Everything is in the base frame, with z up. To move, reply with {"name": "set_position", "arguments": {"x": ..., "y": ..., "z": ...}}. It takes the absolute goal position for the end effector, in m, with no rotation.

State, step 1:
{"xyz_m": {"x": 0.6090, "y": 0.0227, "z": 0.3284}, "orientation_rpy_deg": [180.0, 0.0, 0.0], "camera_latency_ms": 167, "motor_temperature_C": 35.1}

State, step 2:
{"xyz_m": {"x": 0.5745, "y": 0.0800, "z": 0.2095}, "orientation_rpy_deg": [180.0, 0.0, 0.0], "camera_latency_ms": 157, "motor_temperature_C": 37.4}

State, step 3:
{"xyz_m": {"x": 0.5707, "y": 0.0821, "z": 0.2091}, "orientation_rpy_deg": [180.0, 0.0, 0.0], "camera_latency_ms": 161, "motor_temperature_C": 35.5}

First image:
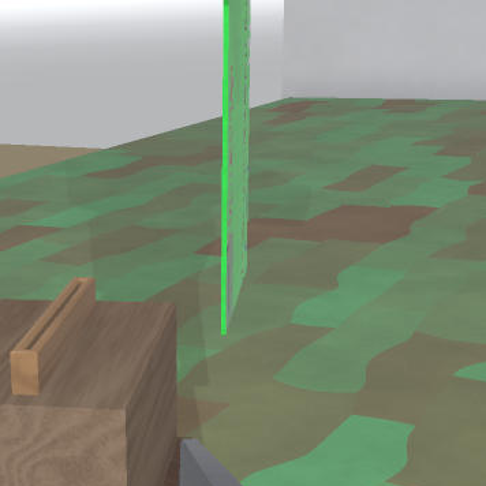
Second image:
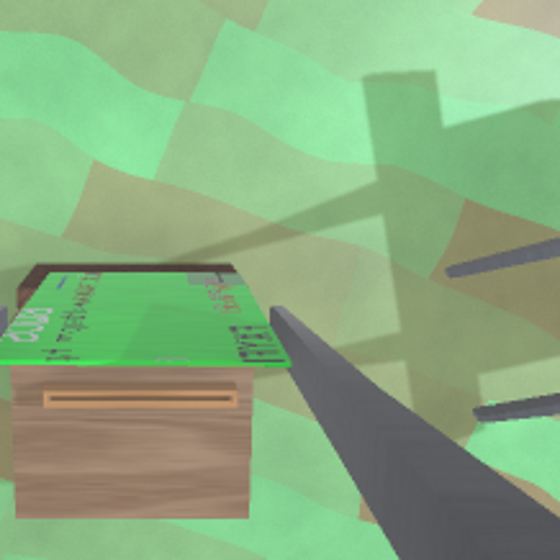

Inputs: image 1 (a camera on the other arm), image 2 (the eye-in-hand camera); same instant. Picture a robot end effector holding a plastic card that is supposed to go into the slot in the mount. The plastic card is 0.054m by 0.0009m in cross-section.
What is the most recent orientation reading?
[180.0, 0.0, 0.0]
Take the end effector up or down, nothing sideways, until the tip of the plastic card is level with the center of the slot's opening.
{"name": "set_position", "arguments": {"x": 0.5707, "y": 0.0821, "z": 0.2056}}
